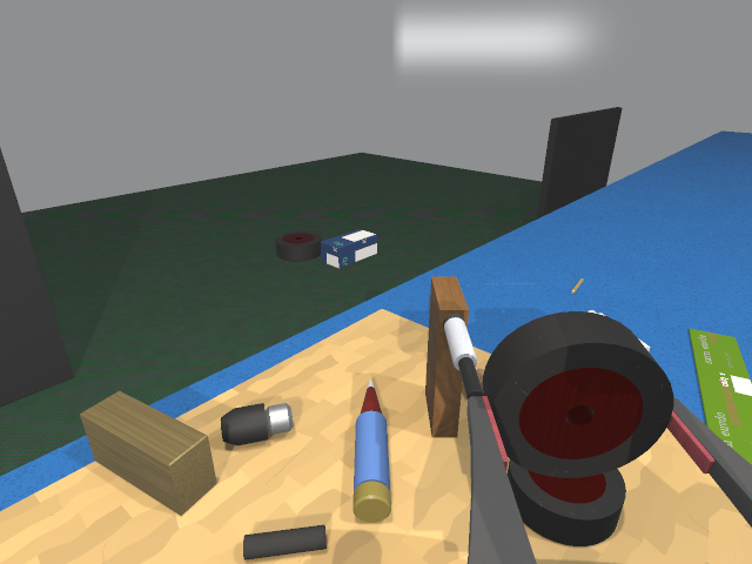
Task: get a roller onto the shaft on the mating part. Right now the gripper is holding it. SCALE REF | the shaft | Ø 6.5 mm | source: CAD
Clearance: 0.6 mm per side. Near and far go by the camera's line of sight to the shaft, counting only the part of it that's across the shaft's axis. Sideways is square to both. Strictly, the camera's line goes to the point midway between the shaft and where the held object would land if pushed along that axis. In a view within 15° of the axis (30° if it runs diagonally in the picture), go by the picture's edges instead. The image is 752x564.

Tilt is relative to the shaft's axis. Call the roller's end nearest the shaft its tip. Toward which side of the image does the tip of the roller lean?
Right
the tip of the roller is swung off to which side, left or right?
right
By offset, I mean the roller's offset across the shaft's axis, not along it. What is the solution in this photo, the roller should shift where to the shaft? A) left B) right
A
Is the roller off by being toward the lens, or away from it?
Toward the lens, 13 mm.
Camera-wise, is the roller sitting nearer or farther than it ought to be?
nearer
